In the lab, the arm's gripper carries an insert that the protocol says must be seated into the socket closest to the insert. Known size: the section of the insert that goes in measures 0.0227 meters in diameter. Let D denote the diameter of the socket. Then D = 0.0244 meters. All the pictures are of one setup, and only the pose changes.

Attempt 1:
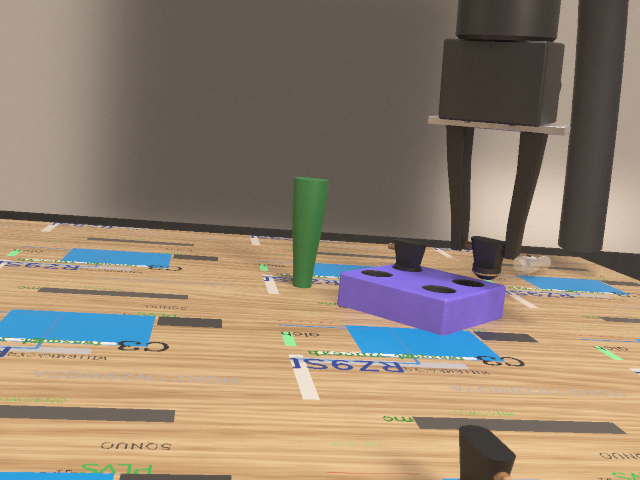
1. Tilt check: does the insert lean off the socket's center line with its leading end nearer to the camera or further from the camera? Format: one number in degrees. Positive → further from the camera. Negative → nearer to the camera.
6
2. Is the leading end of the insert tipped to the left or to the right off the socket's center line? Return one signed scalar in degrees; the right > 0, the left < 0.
2
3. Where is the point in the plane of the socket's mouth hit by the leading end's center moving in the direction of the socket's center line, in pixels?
(484, 286)
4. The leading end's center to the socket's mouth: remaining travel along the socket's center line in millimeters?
7 mm

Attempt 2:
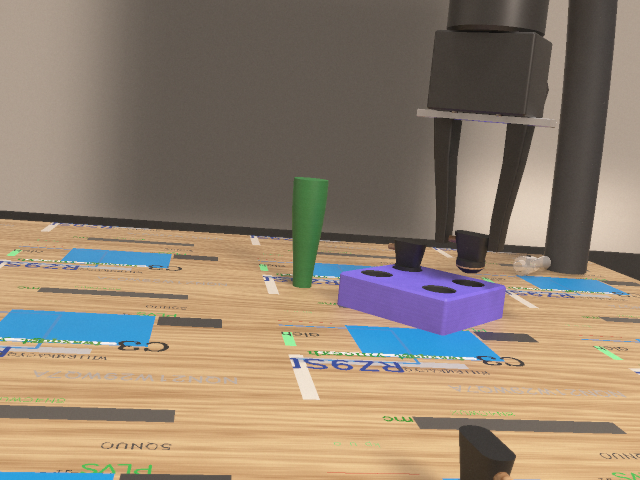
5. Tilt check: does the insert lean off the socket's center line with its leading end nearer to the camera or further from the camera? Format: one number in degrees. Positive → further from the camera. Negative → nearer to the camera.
4
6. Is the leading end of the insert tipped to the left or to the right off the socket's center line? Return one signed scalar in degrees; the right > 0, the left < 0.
2
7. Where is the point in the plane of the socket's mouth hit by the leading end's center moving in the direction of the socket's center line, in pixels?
(468, 284)
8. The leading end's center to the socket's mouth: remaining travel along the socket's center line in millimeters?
11 mm

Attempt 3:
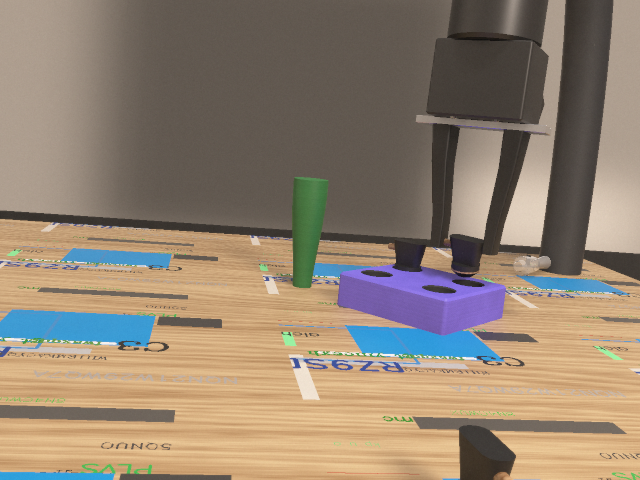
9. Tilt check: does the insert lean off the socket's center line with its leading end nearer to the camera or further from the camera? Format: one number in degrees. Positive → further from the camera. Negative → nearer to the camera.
8
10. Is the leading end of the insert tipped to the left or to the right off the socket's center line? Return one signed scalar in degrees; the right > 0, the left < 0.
2
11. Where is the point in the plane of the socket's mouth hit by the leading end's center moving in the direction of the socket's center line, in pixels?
(463, 281)
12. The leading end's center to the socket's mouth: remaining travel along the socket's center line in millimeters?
6 mm

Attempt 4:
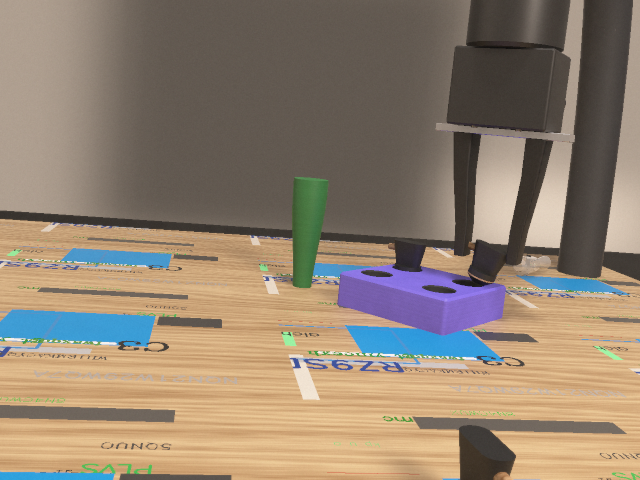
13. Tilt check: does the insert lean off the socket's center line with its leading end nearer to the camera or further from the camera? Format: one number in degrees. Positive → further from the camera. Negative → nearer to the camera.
4
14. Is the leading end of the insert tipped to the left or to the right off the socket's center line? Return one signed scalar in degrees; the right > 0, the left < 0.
-15
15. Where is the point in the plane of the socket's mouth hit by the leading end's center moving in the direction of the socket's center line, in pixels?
(478, 284)
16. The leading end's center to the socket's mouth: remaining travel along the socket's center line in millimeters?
2 mm

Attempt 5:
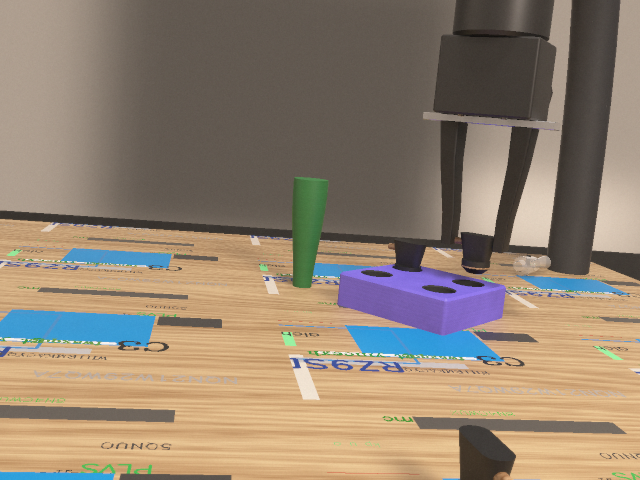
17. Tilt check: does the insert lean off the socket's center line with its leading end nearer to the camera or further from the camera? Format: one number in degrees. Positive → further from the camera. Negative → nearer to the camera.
0
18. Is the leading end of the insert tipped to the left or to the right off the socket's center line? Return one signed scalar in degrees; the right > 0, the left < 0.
1
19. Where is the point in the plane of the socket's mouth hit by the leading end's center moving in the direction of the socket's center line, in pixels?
(473, 283)
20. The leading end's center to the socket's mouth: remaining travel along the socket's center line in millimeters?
9 mm

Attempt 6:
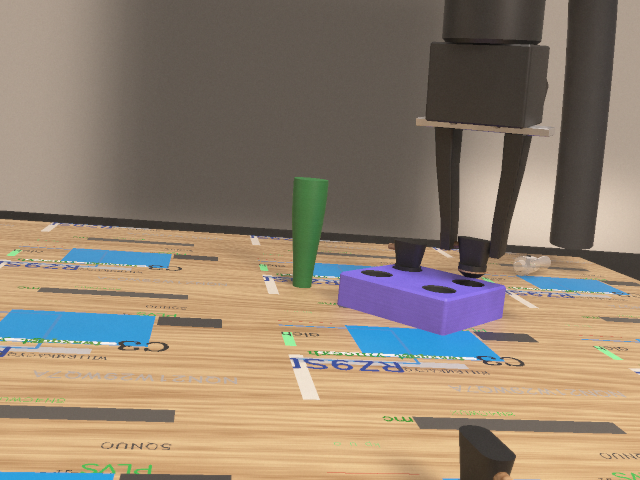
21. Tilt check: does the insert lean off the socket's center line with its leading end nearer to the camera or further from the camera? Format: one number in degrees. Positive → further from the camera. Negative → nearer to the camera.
0
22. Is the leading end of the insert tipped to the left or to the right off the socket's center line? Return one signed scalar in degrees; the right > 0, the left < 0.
0
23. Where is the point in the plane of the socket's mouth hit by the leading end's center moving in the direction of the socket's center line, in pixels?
(470, 282)
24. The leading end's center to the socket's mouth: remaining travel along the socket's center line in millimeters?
5 mm
